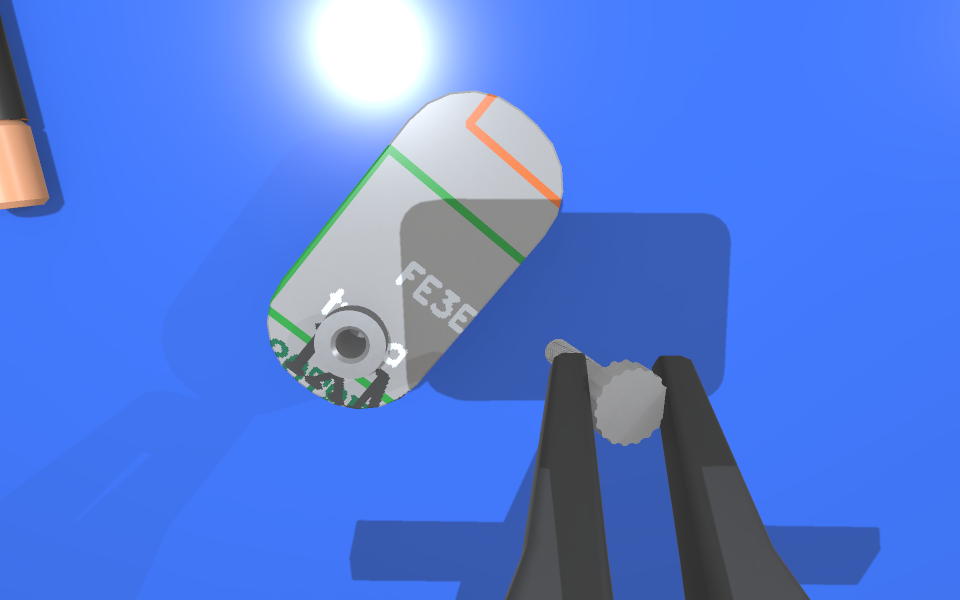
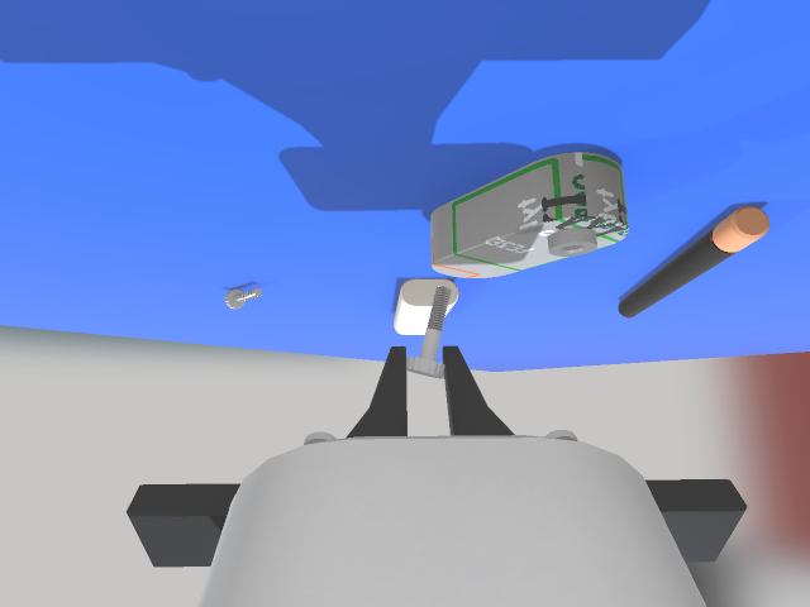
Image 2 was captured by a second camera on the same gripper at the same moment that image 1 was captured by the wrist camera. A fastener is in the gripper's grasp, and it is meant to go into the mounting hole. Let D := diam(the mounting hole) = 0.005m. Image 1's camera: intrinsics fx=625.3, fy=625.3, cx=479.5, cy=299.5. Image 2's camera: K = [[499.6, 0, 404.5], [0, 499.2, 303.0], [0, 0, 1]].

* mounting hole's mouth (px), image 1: [350, 345]
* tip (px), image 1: [556, 351]
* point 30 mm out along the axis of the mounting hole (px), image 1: [307, 420]
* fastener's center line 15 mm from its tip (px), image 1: [604, 386]
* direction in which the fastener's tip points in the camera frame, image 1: [-0.29, -0.22, 0.93]
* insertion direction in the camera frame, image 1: [-0.04, -0.22, 0.98]
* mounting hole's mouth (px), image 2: [572, 249]
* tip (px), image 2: [444, 288]
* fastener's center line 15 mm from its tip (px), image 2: [430, 346]
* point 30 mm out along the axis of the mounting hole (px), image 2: [582, 371]
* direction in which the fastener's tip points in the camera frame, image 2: [0.24, -0.95, 0.21]
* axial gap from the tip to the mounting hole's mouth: 8.9 mm
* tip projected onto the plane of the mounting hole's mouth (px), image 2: [443, 253]
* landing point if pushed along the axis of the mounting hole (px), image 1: [547, 334]
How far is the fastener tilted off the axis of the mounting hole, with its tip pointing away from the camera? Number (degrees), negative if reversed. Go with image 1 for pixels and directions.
0
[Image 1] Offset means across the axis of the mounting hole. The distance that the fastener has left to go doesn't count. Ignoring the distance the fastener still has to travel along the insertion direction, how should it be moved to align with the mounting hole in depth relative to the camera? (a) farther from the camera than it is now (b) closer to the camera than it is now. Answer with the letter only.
a
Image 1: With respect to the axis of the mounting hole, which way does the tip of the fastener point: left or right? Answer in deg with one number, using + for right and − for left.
-14
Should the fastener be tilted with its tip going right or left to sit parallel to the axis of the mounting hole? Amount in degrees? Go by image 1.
right, 14°
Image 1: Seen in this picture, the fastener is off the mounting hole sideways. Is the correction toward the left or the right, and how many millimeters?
Toward the left, 31.8 mm
